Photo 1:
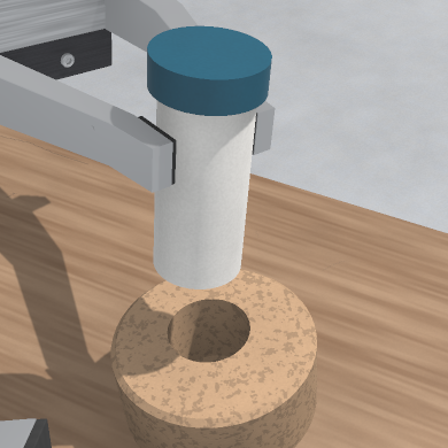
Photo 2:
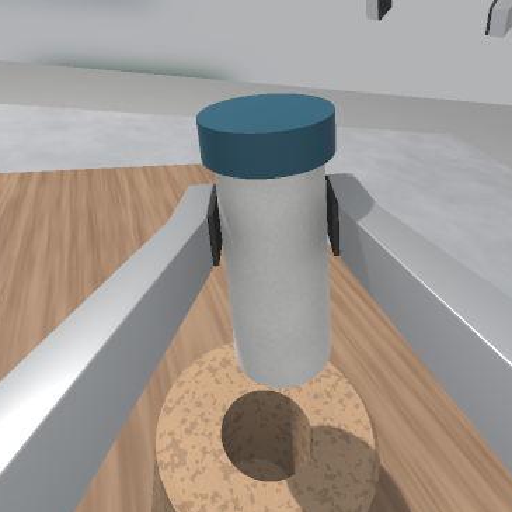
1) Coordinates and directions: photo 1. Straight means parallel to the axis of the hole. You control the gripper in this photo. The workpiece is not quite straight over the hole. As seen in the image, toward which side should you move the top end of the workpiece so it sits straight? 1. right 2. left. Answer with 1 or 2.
2
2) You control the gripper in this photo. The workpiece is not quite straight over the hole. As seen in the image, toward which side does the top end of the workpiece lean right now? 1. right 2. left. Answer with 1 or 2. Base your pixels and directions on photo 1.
1
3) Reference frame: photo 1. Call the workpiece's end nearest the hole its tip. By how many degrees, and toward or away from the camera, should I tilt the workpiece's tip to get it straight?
6 degrees, away from the camera.
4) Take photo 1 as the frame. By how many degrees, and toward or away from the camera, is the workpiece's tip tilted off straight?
6 degrees, toward the camera.
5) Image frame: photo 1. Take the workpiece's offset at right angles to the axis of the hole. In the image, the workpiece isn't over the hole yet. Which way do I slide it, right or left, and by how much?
Right, 0.9 mm
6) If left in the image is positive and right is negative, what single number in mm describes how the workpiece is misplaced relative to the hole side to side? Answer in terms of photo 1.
+0.9 mm
